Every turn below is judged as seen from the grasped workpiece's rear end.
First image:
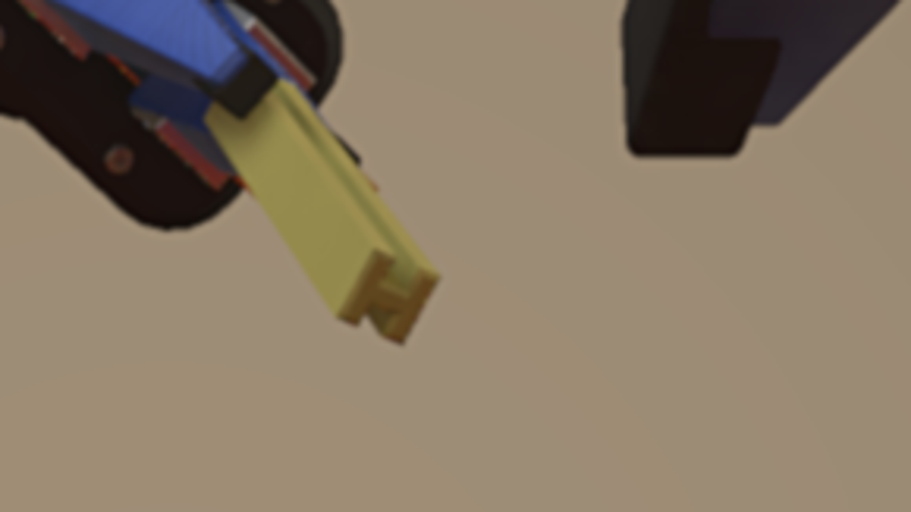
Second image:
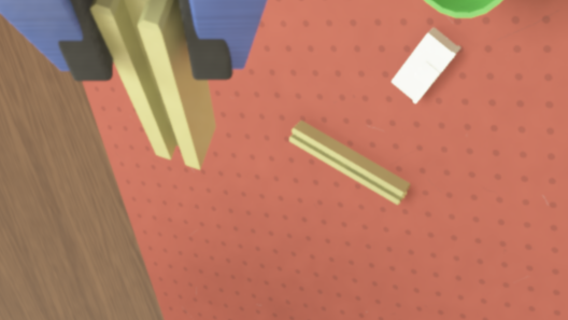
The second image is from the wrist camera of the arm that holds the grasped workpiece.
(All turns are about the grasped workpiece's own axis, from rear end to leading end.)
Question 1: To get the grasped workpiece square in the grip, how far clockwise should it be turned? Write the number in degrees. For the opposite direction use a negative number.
-19
